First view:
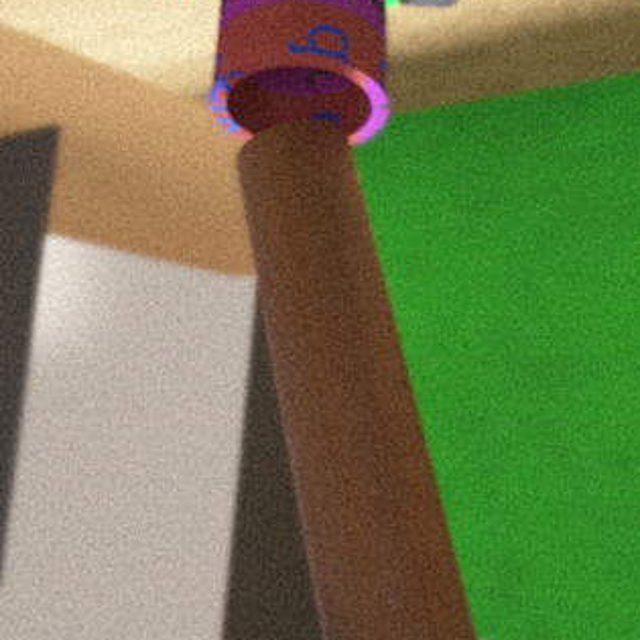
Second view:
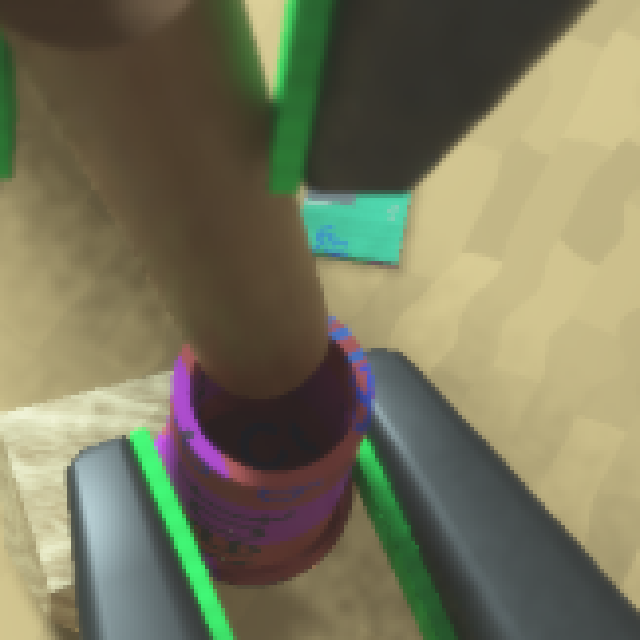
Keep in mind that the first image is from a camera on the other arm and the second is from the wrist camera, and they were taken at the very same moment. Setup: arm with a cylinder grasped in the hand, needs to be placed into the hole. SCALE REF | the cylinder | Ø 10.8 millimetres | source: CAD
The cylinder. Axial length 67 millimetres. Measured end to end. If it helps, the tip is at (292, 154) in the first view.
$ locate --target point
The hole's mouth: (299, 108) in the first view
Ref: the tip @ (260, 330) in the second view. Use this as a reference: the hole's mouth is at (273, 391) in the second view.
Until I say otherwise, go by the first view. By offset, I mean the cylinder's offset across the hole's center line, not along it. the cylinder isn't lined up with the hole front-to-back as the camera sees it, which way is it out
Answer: back, away from the camera
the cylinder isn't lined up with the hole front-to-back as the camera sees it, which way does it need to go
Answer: forward, toward the camera
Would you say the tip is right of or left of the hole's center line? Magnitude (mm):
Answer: left, 0.4 mm
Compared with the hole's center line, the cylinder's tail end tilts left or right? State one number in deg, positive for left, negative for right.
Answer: -13
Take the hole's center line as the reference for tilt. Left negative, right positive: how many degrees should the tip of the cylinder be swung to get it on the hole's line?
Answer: 13°
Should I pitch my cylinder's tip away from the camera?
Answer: No.
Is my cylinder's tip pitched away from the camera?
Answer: Yes.
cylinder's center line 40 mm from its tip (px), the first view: (393, 609)
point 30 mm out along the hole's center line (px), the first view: (285, 443)
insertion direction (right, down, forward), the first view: [0.02, -0.90, 0.44]
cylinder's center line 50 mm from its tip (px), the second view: (156, 83)
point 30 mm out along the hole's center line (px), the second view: (315, 224)
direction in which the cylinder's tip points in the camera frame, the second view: [0.12, 0.12, 0.98]
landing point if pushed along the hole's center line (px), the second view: (258, 341)
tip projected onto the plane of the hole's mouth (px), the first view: (293, 132)
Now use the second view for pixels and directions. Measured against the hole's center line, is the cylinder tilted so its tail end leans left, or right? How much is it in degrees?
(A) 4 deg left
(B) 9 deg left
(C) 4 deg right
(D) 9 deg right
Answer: B
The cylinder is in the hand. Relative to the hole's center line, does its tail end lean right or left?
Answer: left
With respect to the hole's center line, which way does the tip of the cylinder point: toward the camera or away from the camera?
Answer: away
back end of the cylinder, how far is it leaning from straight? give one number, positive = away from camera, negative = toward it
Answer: -10°
